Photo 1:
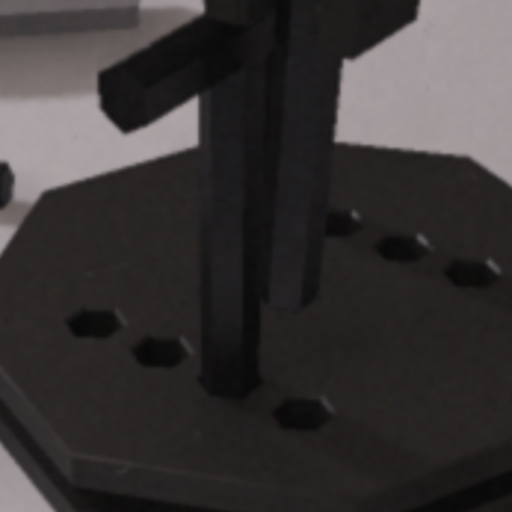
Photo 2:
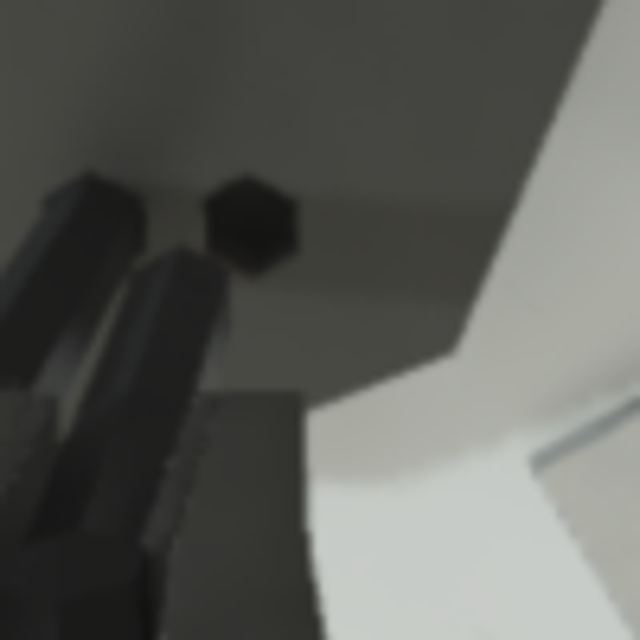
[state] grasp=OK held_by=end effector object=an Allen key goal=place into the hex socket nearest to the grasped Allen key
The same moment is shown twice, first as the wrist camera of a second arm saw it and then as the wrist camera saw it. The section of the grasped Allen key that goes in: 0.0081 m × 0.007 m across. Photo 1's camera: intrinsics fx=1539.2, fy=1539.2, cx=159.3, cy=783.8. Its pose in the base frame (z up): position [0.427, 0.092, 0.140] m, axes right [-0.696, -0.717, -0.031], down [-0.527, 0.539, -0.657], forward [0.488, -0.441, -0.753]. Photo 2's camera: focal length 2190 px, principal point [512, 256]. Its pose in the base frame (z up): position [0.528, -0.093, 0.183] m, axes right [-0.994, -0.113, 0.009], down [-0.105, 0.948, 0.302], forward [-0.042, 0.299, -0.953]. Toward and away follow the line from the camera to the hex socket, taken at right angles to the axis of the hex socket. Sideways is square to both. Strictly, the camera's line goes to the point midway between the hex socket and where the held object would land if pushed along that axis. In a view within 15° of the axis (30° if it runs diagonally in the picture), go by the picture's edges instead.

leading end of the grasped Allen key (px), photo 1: [286, 298]
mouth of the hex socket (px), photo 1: [302, 411]
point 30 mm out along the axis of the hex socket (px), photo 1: [312, 203]
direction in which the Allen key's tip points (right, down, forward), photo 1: [-0.02, 0.65, 0.76]
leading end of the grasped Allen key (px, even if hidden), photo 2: [183, 294]
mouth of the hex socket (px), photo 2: [249, 225]
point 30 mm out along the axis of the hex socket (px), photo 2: [201, 355]
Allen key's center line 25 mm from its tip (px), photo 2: [145, 413]
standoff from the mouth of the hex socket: 16 mm
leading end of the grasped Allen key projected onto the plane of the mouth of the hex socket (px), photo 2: [210, 229]
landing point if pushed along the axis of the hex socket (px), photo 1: [282, 404]
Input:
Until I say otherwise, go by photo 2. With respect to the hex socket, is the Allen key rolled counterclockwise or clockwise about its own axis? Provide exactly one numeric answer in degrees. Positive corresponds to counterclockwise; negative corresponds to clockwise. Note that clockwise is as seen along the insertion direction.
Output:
0
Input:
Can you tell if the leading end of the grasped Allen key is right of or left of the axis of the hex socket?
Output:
left
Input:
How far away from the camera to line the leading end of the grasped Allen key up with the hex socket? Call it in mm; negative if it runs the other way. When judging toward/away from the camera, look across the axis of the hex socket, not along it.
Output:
-1
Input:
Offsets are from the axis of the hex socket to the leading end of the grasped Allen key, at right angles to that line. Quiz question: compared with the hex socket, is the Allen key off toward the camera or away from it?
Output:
Away from it
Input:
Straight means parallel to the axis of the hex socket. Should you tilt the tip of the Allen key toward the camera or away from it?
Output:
toward
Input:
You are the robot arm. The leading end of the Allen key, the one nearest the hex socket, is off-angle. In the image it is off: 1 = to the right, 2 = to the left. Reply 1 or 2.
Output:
2
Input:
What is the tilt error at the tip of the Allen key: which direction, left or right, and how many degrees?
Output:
Left, 2°
